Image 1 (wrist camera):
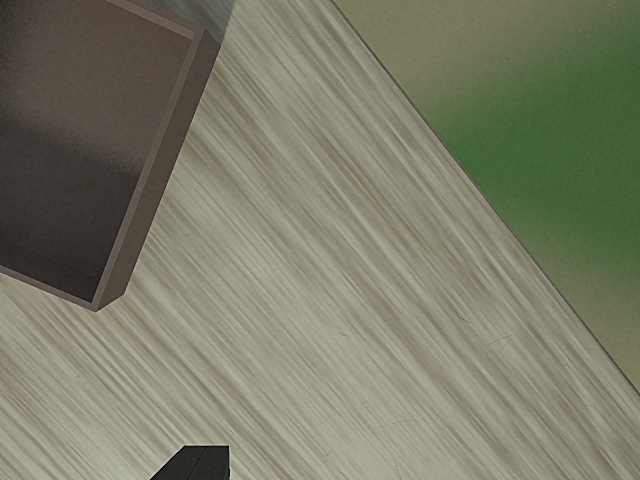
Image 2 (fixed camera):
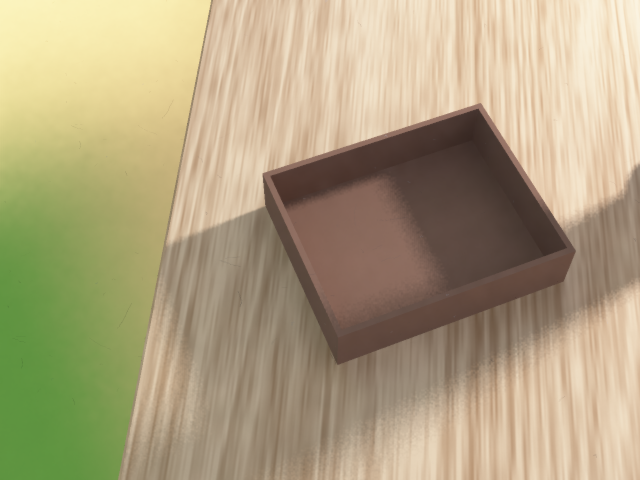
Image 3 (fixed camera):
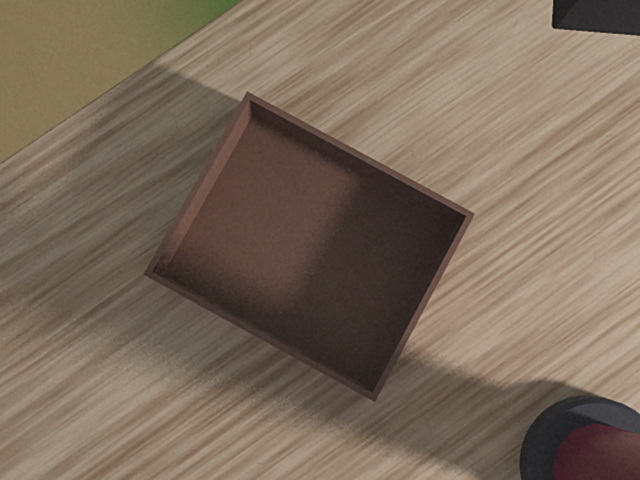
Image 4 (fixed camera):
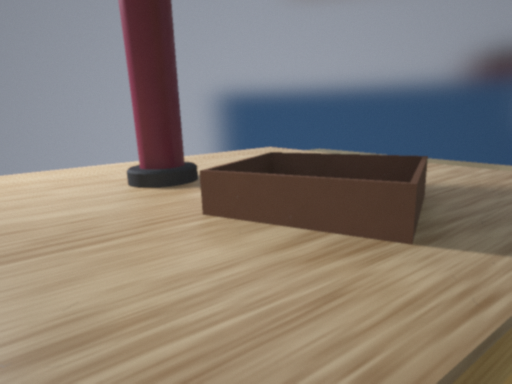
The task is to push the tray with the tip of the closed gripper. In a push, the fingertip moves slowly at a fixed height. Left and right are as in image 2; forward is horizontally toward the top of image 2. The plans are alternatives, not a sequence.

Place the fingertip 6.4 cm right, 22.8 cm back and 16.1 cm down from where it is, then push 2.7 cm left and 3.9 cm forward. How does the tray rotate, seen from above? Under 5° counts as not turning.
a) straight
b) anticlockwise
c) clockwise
a

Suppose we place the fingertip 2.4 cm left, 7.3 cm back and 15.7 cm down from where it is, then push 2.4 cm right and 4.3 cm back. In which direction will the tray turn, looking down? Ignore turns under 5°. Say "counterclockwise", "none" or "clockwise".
none

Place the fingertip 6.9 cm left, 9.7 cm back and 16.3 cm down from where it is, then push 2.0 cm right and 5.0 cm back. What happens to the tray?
It slides, and turns counterclockwise by about 20° (seen from above).
